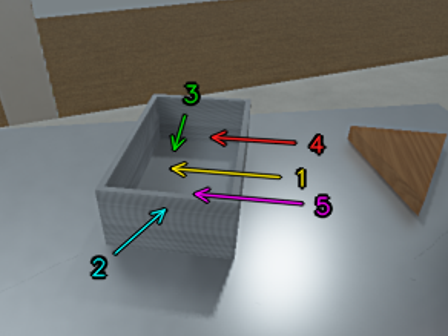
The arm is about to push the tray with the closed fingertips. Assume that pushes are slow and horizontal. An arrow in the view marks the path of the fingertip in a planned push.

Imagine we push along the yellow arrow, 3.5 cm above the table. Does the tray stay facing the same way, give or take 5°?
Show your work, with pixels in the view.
The push goes from (279, 177) to (172, 168).
In the view, it goes mostly left.
The center of mass is at (187, 169). Projected to the push's height, it's at (186, 145).
The push's line passes below the center of mass.
Pushing left, below the center of mass, turns it clockwise.
Answer: No
